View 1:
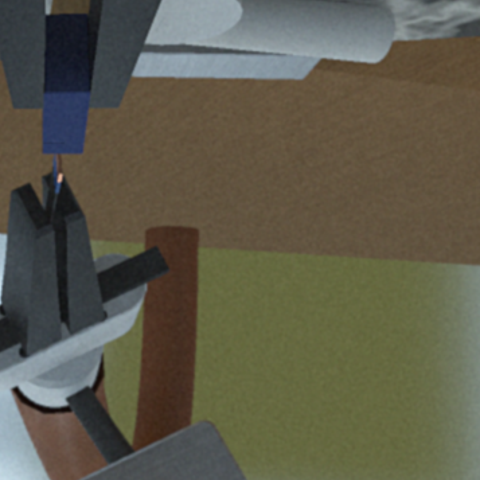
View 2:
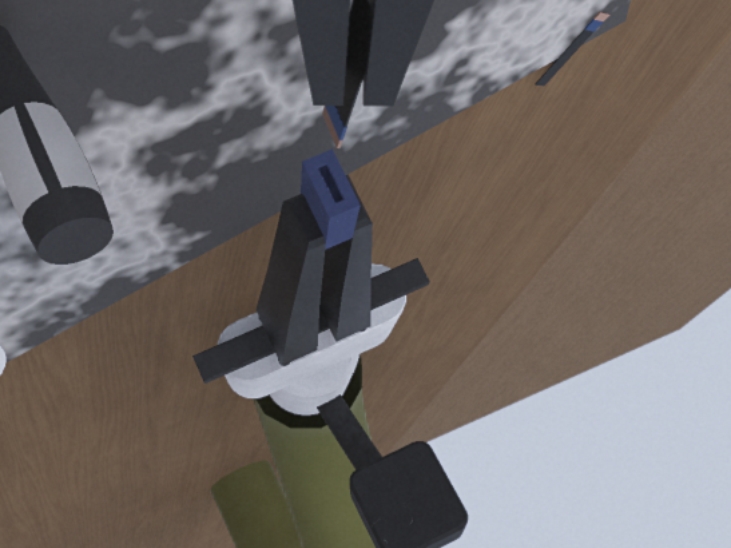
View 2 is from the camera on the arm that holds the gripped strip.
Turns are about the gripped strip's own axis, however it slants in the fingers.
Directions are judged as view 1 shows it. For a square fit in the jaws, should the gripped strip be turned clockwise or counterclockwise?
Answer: Counterclockwise
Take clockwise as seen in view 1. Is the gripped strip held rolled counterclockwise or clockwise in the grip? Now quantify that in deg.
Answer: Clockwise, 22°
